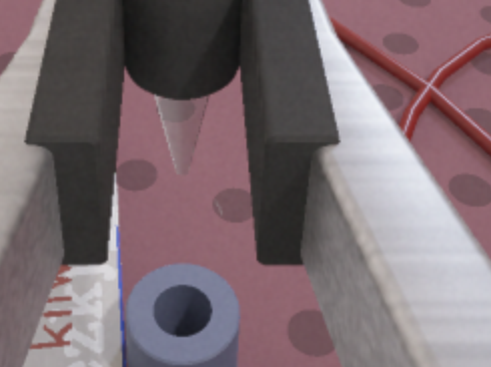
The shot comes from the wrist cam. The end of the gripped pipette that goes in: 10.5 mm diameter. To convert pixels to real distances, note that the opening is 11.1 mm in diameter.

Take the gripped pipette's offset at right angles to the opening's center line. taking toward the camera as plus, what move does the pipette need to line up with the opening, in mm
+0.8 mm
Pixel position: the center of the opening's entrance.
(182, 310)
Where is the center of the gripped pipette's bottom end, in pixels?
(182, 170)
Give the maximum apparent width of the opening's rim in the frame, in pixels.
59
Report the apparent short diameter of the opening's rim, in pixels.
52
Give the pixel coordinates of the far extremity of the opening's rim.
(182, 284)
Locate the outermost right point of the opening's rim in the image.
(212, 310)
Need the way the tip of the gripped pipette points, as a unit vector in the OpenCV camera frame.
[0.00, 0.84, 0.54]
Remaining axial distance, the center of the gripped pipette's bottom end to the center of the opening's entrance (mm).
35.7 mm
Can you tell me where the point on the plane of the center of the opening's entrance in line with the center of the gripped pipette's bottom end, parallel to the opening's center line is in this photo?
(182, 306)
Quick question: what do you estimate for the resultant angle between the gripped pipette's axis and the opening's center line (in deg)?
0
